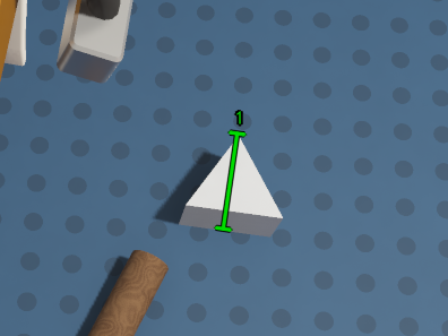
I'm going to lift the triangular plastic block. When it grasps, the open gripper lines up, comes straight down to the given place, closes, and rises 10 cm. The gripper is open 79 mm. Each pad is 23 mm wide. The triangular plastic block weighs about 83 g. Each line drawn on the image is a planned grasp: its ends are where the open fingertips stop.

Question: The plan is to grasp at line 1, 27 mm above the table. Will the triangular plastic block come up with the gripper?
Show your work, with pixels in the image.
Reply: Open fingertips: [223, 228] and [237, 133]
Way in: clear.
The fingers overlap it by 15 mm from their tips.
Width at the pads: 60 mm
Once gripped, the pads press on it head-on.
Weight: about 83 g
Center of mass: [230, 196], 10 mm horizontally from the middle of where it's gripped
The pads can hold that.
Answer: Yes
